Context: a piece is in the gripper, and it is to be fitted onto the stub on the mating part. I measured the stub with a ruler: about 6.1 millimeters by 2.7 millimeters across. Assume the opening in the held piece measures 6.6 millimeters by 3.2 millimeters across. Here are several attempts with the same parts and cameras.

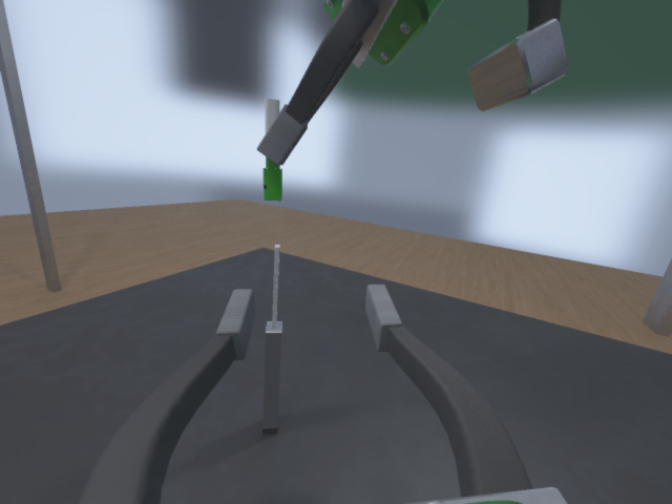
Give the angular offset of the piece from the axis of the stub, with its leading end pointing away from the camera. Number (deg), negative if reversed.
0

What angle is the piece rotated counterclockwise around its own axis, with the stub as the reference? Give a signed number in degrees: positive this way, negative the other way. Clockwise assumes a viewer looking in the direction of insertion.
-1

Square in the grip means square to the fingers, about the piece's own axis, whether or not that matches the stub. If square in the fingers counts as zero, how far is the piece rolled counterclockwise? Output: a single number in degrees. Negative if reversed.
3

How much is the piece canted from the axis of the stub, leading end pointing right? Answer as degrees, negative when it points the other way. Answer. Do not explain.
2

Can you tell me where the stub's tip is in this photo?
(277, 245)

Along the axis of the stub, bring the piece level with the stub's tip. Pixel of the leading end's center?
(271, 245)

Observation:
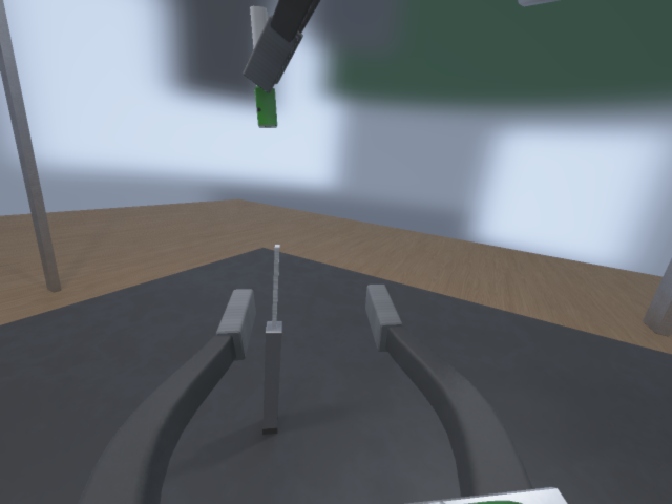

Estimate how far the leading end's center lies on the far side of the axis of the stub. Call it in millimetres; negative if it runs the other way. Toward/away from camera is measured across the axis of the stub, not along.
0

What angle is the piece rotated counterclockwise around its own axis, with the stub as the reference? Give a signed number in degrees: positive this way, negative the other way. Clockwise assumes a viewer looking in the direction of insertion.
3

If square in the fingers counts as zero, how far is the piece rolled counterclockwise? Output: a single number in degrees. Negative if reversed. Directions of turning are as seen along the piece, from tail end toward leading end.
13

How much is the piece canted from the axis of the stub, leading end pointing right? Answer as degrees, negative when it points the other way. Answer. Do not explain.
6

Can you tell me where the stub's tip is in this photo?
(277, 245)

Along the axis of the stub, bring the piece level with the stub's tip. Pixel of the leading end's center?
(265, 245)
